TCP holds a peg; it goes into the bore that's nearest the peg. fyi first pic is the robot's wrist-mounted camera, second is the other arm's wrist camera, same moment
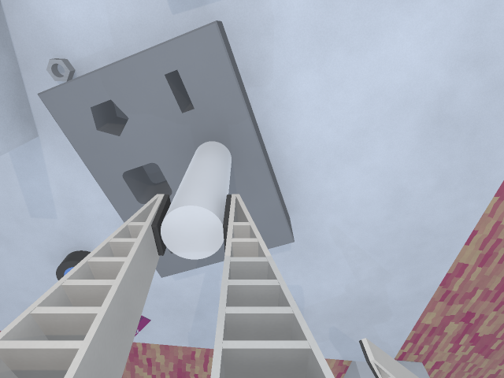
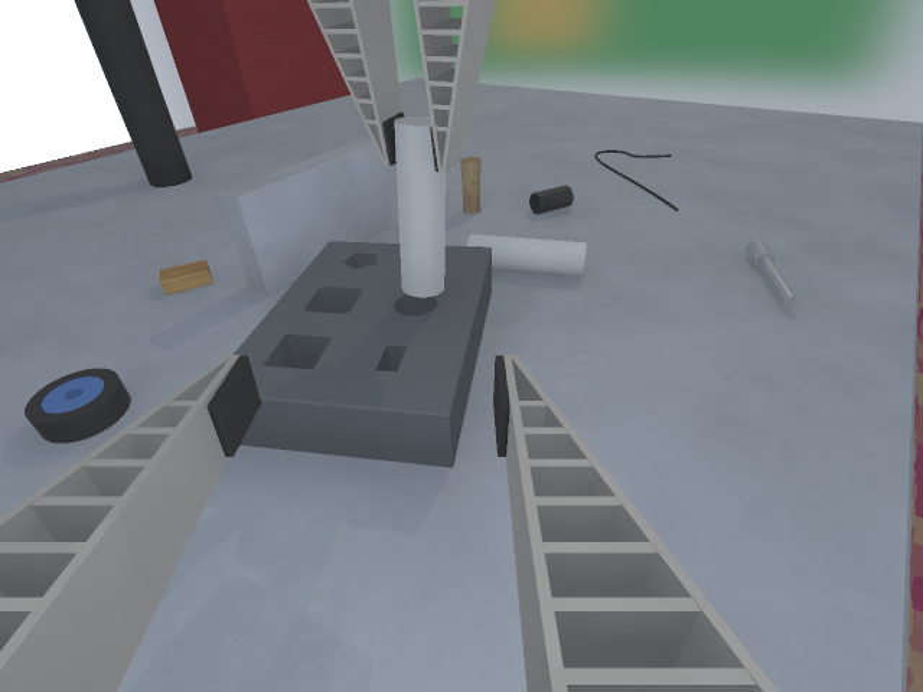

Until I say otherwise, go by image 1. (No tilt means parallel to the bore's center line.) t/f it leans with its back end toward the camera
true

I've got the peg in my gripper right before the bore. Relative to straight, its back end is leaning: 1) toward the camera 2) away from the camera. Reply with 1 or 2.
1

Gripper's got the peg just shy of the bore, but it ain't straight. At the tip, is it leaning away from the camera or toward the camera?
Away

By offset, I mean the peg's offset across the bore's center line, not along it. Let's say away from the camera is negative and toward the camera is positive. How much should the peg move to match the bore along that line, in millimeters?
-6.3 mm
